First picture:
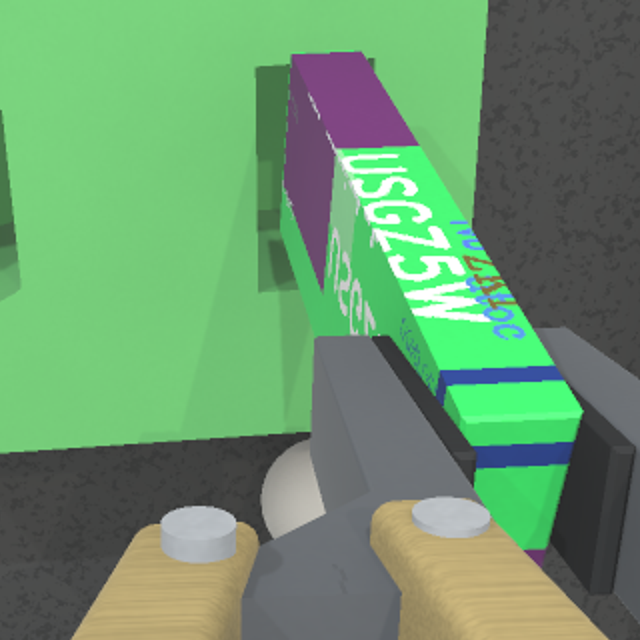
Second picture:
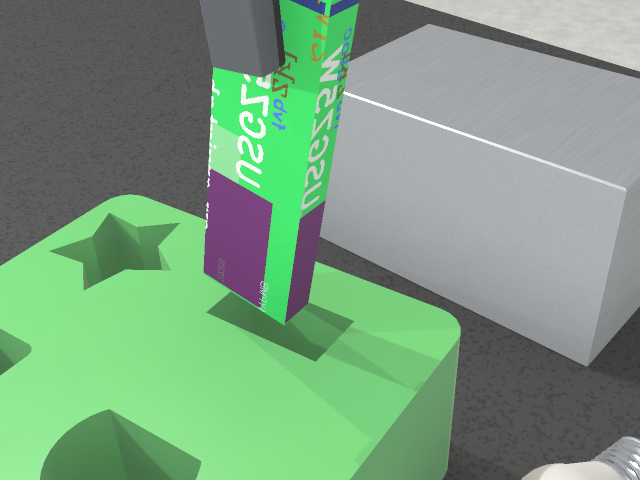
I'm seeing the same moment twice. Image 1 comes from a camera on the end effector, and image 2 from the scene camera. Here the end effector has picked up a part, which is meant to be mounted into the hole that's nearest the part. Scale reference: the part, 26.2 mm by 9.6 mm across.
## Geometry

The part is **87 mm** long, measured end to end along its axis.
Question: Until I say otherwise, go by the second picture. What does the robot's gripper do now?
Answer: Tilt the part's back end 8° to the left and 7° further from the camera, pivoting on its tip. Shift the part 5.6 mm to the right and 4.0 mm nearer to the camera. Then push it straight in.
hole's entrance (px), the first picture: (314, 180)
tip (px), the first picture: (317, 143)
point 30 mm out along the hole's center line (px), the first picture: (353, 236)
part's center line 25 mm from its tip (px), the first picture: (352, 220)
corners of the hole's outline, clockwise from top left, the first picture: (255, 66), (375, 57), (368, 284), (258, 292)
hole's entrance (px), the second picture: (279, 316)
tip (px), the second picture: (255, 290)
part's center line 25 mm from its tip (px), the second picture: (263, 213)
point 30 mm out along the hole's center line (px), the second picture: (272, 217)
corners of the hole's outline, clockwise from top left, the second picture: (205, 312), (247, 277), (354, 321), (315, 361)
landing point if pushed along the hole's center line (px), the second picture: (256, 308)
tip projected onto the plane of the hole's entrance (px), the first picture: (311, 134)
